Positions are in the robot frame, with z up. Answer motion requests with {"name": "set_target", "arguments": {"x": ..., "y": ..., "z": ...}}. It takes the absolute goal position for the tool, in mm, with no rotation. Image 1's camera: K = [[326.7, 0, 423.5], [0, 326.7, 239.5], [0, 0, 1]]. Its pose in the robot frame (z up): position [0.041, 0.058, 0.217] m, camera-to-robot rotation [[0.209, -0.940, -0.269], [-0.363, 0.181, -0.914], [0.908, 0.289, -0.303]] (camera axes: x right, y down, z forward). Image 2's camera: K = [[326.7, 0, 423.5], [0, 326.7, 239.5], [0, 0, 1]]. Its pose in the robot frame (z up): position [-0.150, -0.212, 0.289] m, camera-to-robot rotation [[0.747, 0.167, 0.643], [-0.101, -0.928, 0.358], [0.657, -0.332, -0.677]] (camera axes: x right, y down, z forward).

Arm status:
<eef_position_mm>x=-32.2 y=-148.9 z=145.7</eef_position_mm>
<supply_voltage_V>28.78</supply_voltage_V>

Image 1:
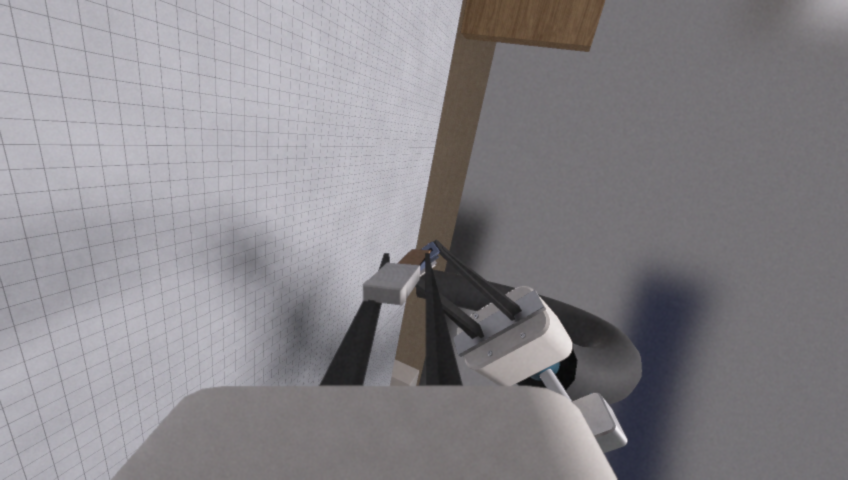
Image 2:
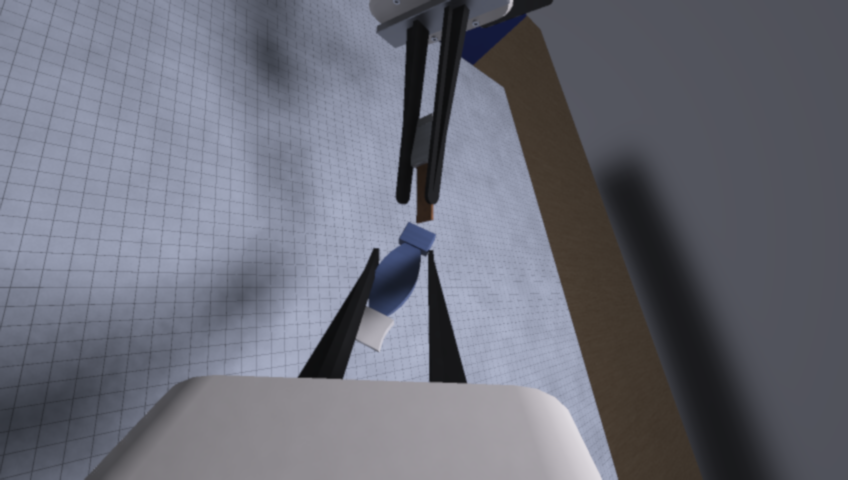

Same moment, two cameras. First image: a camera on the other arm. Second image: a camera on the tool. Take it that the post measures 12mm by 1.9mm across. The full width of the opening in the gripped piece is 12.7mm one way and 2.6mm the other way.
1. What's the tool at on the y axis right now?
-148.9 mm
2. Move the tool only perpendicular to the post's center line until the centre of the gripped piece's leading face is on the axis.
{"name": "set_target", "arguments": {"x": -28.4, "y": -148.7, "z": 144.1}}
